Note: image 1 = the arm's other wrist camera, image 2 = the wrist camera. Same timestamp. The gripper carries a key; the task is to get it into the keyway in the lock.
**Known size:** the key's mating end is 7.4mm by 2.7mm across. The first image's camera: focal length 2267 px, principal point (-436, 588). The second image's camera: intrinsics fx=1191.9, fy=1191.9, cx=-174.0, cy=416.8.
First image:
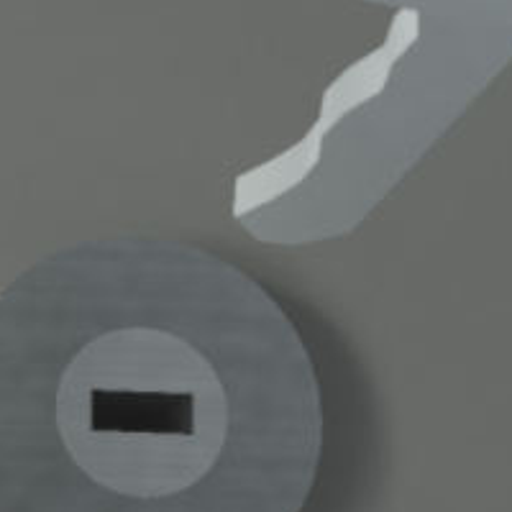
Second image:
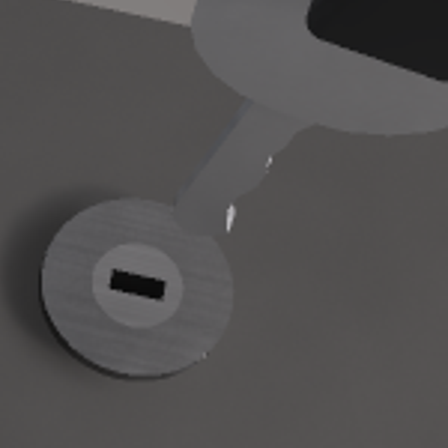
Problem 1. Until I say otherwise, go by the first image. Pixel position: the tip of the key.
(276, 223)

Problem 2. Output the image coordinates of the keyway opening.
(141, 412)

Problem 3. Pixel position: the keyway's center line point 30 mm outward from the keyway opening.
(287, 293)

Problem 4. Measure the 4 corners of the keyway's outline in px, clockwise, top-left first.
(90, 389), (192, 393), (193, 435), (90, 430)

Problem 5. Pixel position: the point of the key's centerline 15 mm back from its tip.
(361, 123)

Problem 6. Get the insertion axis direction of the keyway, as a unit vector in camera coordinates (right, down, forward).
[-0.06, 0.18, 0.98]

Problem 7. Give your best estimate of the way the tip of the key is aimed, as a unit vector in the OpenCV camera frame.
[-0.02, 0.23, 0.97]

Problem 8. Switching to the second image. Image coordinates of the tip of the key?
(194, 223)

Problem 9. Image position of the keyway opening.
(137, 285)

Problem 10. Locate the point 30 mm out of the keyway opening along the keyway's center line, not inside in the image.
(197, 187)

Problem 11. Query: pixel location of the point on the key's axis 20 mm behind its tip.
(254, 150)

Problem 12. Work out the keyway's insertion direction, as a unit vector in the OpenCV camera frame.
[0.00, 0.29, 0.96]

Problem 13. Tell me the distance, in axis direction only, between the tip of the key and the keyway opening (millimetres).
30

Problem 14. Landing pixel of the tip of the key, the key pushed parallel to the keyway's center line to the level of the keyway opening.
(134, 314)

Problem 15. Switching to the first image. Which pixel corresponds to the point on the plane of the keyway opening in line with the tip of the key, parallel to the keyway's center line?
(135, 352)

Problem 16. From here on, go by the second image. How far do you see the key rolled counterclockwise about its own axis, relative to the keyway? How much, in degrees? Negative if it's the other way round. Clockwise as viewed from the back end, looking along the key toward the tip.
-6

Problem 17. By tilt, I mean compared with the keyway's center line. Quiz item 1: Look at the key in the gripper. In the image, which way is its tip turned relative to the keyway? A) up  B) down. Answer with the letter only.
A

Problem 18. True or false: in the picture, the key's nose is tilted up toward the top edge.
True

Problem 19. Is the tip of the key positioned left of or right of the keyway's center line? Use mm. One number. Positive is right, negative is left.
-1

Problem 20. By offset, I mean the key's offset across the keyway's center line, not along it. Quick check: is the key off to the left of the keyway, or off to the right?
It's off to the left.

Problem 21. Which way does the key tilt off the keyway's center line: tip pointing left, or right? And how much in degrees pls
1 degree left

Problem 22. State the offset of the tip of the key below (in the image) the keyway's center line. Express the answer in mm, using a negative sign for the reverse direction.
5

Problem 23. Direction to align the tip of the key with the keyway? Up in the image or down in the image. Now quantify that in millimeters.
5 mm up
